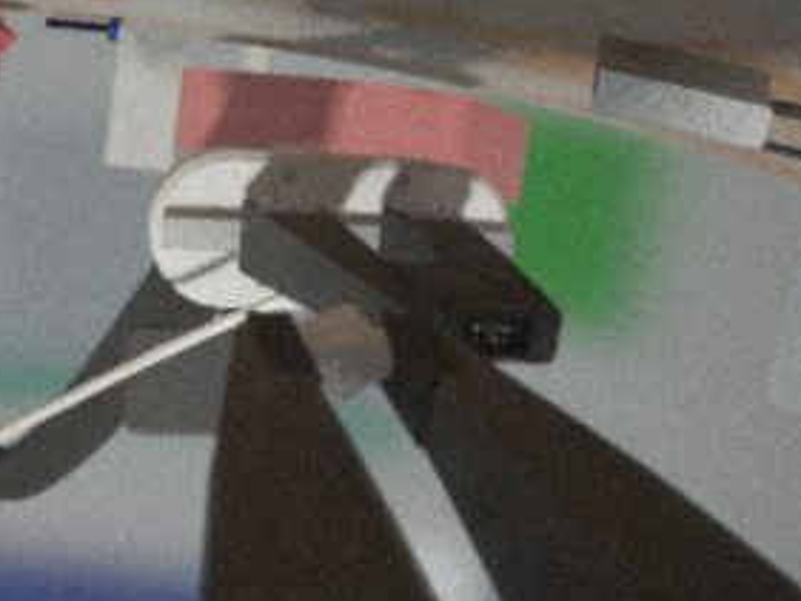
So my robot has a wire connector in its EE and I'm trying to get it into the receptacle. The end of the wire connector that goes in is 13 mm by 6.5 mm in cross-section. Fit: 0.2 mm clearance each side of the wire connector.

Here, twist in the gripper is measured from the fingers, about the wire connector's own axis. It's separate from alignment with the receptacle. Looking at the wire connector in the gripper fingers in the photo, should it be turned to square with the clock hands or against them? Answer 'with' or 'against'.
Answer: with
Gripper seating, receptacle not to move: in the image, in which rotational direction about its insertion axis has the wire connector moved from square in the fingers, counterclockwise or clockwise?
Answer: Counterclockwise
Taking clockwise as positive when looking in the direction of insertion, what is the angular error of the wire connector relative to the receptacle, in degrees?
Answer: -23.5°
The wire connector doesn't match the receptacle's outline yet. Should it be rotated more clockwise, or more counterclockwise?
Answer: It should be rotated more clockwise.
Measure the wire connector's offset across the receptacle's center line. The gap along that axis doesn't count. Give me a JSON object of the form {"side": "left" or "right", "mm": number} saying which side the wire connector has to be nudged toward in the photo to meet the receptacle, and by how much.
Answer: {"side": "right", "mm": 32.6}
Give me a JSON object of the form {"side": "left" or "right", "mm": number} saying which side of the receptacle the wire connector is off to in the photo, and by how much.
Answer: {"side": "left", "mm": 32.6}
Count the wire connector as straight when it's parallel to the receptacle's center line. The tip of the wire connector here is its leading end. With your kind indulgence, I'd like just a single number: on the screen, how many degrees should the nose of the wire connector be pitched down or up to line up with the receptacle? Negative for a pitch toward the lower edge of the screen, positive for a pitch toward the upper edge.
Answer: -2.7°
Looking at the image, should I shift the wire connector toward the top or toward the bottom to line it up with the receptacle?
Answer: Shift it toward the bottom of the image.
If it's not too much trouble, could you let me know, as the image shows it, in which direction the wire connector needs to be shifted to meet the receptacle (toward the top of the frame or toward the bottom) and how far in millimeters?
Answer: Toward the bottom of the frame, 0.9 mm
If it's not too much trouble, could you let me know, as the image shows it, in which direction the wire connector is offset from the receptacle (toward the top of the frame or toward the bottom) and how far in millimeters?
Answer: Toward the top of the frame, 0.9 mm
